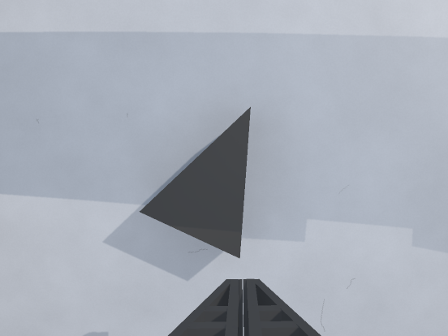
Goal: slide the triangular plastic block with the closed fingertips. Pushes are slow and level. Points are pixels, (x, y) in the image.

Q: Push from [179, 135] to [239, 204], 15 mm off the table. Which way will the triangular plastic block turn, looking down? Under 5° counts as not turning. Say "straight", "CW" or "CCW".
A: CW
